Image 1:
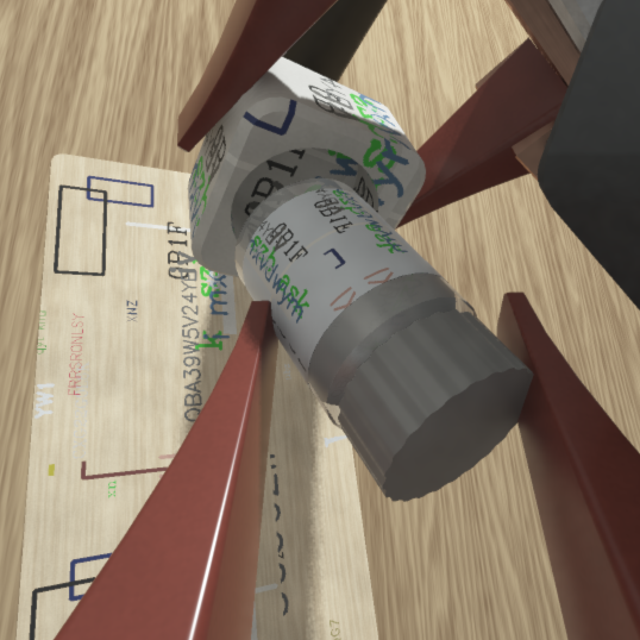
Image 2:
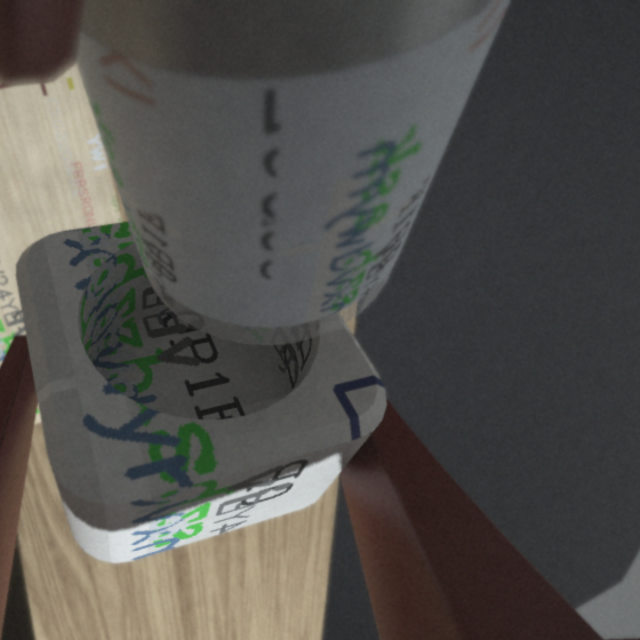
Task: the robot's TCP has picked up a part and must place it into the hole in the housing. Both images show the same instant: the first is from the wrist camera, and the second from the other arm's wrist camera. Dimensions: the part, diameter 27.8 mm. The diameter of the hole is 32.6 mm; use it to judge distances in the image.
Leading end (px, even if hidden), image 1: (300, 237)
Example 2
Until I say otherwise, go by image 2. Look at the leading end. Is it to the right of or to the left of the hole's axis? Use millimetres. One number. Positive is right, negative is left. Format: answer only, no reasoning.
6
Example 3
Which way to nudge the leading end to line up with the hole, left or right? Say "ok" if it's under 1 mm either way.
Left
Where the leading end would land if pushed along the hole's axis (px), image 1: (289, 199)
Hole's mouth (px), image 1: (307, 215)
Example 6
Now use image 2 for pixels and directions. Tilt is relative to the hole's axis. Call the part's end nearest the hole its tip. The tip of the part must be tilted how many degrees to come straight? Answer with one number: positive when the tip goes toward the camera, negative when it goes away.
+13°
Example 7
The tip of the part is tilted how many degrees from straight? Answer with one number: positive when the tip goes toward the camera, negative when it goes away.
-13°
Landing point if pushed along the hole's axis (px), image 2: (243, 318)
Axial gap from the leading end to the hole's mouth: 13 mm
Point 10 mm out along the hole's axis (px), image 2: (208, 258)
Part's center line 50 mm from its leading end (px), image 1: (457, 430)
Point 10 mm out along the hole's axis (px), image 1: (316, 243)
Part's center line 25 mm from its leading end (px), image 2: (272, 26)
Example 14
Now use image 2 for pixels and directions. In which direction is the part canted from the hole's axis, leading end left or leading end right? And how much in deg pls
Right, 9 deg
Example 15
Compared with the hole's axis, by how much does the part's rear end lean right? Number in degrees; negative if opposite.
-9
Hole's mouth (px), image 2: (200, 313)
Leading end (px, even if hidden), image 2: (264, 243)
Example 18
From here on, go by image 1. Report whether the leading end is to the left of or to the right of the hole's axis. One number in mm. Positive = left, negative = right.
3
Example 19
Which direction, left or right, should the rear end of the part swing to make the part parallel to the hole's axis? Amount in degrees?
Left, 15 deg
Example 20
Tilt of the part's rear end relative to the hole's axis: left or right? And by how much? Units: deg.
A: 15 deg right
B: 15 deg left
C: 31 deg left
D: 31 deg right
A
